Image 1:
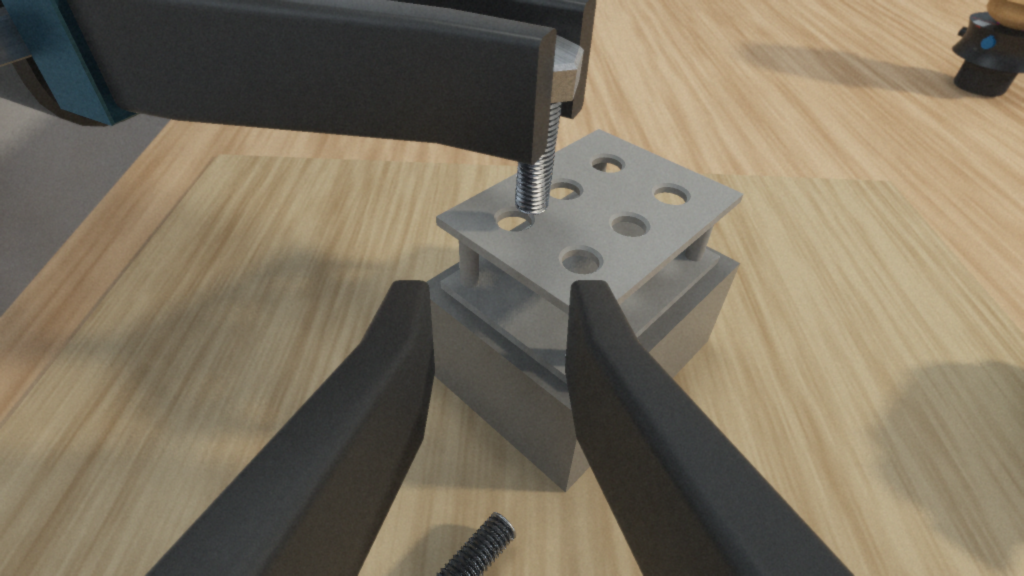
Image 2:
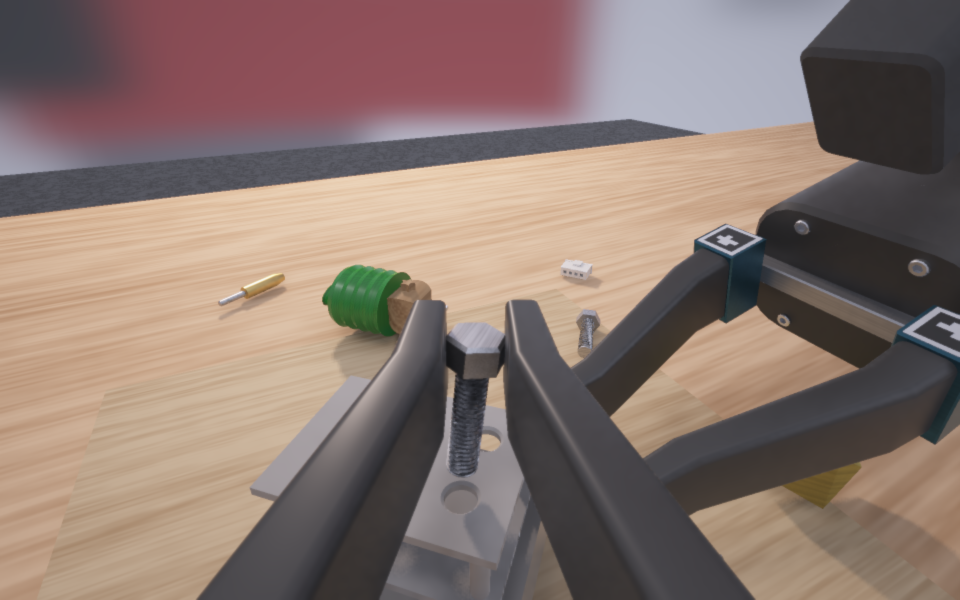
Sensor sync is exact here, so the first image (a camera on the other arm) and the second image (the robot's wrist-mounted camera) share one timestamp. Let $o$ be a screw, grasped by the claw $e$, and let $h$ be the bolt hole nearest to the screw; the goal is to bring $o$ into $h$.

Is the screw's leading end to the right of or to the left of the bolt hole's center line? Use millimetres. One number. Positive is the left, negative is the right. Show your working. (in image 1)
Tip at [531, 204], bolt hole at [514, 218]
Gap along the axis ≈ 5.8 mm
Pushed straight in, it lands at [530, 224]
Its miss has a component of 15.9 px to the right
Scale that way ≈ 4.16 px/mm
Offset = 15.9 / 4.16 = 3.8 mm
Answer: -3.8
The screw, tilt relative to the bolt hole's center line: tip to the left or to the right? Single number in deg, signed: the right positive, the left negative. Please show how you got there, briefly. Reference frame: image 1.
Tip at [531, 204]
10 mm back along its center line: [534, 170]
If it were straight, that would be at [534, 167]
The difference has a component of 1.0 px to the right
At about 4.56 px/mm, that's 1.0 / 4.56 = 0.2 mm
Its rear end leans asin(0.2 / 10) = 1° that way, so its tip points to the left
Answer: -1
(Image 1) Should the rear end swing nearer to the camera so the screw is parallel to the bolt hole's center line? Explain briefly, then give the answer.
Tip at [531, 204]
10 mm back along its center line: [534, 170]
If it were straight, that would be at [534, 167]
The difference has a component of 2.9 px nearer to the camera
At about 2.44 px/mm, that's 2.9 / 2.44 = 1.2 mm
Its rear end leans asin(1.2 / 10) = 7° that way, so its tip points further from the camera
Answer: no
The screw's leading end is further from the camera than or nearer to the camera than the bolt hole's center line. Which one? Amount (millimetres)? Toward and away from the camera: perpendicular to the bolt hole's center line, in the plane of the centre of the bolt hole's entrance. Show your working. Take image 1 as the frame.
Image 1: tip at [531, 204], bolt hole at [514, 218]
Image 2: tip at [461, 466], bolt hole at [460, 496]
Let g be the gap along the axis, d the offset away from image 1's camera, and s the offset to the right in image 1
s ≈ 3.8 mm
In image 1 it looks 3.5 mm out along the axis: 0.8 g + 0.6 d - 0.01 s = 3.5
In image 2 it looks 0.4 mm across the axis (right is positive): -0.94 d - 0.34 s = 0.4
Solving: g = 5.8 mm, d = -1.8 mm
Answer: nearer, 1.8 mm
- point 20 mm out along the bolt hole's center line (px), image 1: [517, 144]
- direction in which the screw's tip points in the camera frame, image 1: [-0.05, 0.65, 0.76]
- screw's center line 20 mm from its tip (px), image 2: [469, 401]
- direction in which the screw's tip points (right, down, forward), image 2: [-0.11, 0.91, 0.41]
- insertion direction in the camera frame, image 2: [-0.01, 0.88, 0.47]
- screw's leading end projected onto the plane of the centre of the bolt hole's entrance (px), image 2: [462, 482]
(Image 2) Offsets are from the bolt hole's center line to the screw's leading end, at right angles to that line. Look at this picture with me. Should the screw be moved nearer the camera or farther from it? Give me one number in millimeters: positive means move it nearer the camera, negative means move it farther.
+4.2 mm
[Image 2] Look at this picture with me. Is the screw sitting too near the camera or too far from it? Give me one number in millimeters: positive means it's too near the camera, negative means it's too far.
-4.2 mm
